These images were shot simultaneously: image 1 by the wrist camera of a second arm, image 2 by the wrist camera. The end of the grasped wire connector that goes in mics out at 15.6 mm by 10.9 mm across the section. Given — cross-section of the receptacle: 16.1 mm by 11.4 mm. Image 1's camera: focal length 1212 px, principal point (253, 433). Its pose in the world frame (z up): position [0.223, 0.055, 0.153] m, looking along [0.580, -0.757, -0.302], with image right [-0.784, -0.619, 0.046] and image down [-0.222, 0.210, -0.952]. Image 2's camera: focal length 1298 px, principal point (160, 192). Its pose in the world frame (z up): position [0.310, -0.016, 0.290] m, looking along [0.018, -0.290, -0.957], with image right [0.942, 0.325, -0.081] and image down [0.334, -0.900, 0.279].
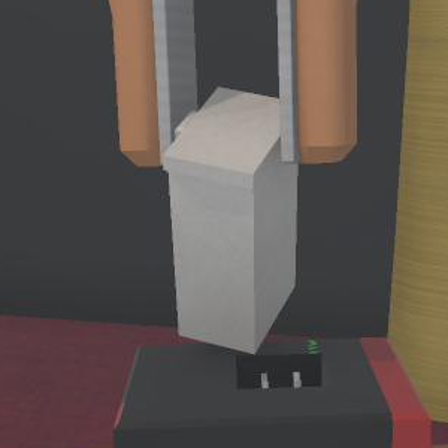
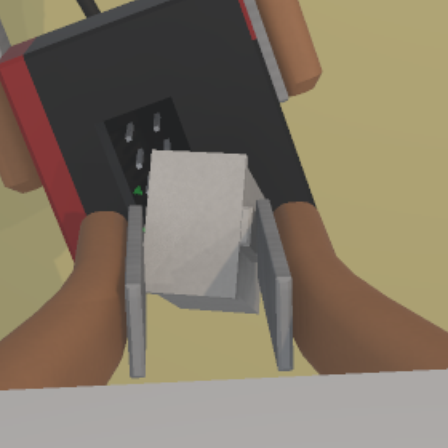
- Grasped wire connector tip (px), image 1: (238, 311)
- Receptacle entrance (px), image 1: (281, 370)
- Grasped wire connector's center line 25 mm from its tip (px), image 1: (235, 152)
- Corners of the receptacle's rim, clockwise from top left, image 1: (235, 356), (321, 353), (331, 386), (236, 389)
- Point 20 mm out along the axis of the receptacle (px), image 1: (277, 211)
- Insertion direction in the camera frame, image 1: [0.03, 0.95, 0.31]
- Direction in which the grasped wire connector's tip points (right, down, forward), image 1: [0.01, 0.71, 0.70]
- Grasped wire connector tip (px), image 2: (224, 255)
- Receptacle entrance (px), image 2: (152, 163)
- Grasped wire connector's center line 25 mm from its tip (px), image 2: (197, 227)
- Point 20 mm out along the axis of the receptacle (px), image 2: (150, 200)
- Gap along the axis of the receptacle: 4.6 mm
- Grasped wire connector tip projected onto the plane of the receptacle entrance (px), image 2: (222, 246)
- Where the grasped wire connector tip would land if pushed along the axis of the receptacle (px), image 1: (239, 344)

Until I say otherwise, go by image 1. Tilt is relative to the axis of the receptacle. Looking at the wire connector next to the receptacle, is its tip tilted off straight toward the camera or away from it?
Its tip is tilted off away from the camera.

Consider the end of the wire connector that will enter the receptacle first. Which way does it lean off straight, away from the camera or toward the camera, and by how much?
Away from the camera, 27°

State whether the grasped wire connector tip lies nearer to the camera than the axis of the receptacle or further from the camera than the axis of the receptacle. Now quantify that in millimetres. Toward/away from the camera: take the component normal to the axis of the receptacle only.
Further, 14.7 mm

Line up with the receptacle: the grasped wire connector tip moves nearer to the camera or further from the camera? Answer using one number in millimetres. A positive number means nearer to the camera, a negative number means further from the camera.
14.7

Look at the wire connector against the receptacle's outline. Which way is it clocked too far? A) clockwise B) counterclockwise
A

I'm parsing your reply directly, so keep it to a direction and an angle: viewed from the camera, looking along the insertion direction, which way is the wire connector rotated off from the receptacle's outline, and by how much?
clockwise 23°

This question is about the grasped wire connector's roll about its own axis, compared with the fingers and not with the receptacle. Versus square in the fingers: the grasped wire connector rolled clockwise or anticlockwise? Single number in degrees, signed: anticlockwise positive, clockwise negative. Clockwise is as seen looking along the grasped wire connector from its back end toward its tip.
-8

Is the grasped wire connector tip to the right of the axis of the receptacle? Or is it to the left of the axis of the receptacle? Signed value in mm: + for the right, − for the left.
-5.4

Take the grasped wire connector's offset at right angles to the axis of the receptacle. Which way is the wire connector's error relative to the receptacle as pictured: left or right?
Left

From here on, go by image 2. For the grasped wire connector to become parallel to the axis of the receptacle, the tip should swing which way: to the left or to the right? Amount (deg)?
Left, 9 deg

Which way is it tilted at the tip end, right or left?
right
